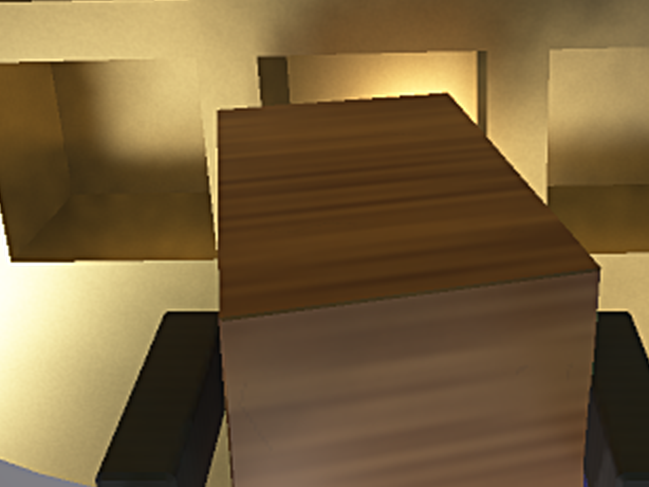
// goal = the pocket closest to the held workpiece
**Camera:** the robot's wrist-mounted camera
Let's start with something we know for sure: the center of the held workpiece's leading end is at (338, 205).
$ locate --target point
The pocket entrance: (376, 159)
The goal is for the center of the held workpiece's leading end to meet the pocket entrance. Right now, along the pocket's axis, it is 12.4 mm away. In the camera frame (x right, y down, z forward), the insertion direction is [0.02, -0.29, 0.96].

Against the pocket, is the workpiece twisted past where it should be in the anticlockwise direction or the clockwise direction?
clockwise
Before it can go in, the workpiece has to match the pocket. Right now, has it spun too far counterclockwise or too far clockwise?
clockwise
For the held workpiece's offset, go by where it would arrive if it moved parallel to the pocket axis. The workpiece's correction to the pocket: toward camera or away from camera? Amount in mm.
Toward camera, 4.2 mm.
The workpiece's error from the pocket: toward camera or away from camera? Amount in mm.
Away from camera, 4.2 mm.
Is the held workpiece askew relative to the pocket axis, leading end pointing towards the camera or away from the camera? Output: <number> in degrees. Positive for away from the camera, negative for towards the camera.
3
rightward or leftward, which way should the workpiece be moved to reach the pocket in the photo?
rightward
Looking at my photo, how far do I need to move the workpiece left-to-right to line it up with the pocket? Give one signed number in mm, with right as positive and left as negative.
+5.4 mm
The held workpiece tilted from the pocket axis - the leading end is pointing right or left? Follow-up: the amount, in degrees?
14° left
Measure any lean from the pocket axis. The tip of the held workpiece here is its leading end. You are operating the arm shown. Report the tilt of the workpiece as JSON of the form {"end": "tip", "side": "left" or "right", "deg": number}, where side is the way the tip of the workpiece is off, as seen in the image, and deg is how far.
{"end": "tip", "side": "left", "deg": 14}
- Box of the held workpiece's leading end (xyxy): [216, 91, 447, 317]
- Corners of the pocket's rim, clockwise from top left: (256, 56), (487, 50), (487, 255), (274, 258)
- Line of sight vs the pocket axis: 25°
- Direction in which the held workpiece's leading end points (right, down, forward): [-0.22, -0.27, 0.94]
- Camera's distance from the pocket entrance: 15.2 cm
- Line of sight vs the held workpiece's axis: 28°
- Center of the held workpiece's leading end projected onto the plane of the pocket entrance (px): (345, 174)
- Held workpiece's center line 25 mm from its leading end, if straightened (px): (321, 286)
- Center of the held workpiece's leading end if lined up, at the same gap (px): (372, 189)
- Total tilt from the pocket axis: 14°
